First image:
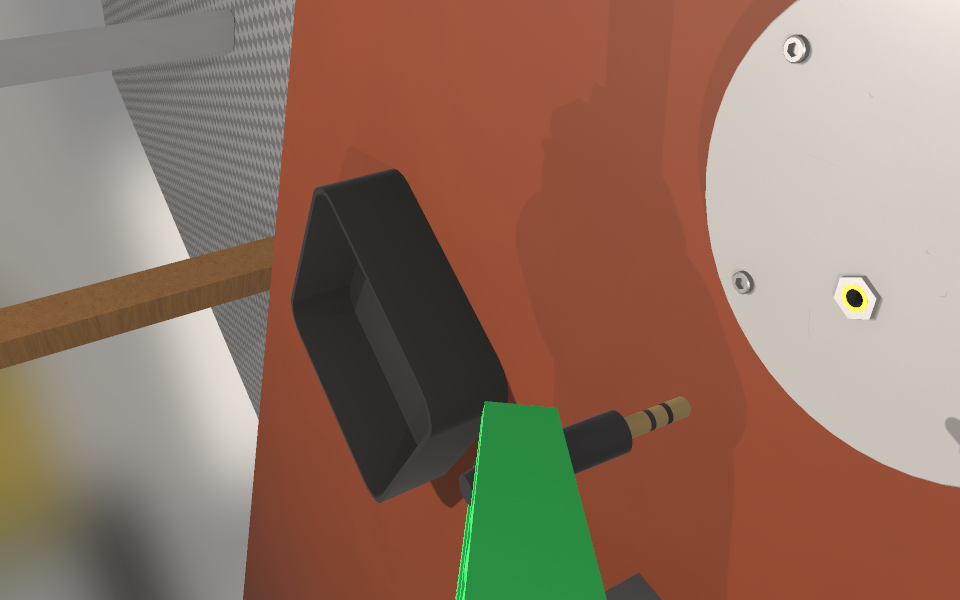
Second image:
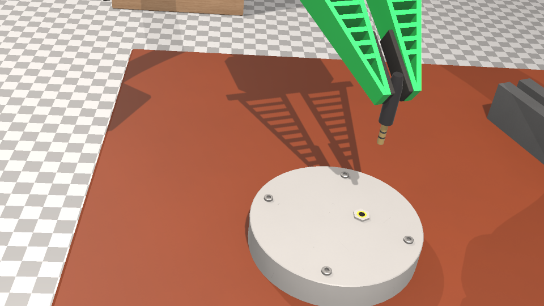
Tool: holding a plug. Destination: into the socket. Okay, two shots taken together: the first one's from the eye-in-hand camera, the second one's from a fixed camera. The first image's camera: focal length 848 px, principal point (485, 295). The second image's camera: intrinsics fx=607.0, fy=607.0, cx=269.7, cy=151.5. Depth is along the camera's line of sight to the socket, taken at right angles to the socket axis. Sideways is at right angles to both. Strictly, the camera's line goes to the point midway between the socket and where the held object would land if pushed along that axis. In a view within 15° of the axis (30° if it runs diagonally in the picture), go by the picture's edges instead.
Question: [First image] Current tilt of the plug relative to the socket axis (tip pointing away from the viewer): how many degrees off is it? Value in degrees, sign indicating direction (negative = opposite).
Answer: -1
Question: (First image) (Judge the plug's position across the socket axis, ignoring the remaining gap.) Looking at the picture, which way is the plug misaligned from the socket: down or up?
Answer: Down
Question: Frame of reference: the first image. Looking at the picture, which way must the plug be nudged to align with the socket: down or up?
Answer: Up
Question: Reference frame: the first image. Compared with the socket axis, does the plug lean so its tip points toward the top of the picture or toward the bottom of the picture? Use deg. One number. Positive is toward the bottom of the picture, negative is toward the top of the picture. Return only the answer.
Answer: +3
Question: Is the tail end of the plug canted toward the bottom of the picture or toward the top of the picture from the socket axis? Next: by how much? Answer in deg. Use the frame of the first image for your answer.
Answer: up, 3°
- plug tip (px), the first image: (686, 405)
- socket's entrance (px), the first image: (854, 298)
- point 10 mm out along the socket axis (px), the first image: (819, 313)
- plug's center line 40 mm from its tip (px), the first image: (475, 487)
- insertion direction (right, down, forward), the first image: [0.85, -0.29, 0.44]
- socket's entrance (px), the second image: (361, 214)
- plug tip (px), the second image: (380, 143)
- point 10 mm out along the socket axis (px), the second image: (364, 200)
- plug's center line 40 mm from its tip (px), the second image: (397, 77)
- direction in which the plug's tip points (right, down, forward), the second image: [-0.09, 0.77, 0.63]
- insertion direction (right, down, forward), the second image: [-0.08, 0.80, 0.59]
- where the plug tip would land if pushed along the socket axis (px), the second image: (365, 208)
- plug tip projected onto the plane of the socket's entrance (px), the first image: (860, 324)
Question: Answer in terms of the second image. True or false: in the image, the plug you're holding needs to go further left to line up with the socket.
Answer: True
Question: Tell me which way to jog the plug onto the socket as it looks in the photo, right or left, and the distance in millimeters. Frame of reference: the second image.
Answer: Left, 1.2 millimeters
